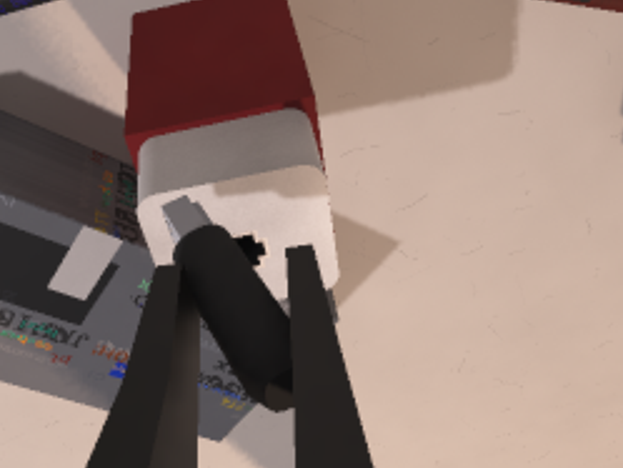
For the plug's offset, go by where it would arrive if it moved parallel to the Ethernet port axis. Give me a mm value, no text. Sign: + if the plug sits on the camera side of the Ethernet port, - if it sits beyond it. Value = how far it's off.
25.2

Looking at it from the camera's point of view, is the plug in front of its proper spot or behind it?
front

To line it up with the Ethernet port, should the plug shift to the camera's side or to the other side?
the other side

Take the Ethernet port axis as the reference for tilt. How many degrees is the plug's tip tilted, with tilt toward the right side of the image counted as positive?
-21°

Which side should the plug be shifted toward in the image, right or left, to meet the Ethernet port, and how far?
Right, 16.1 mm
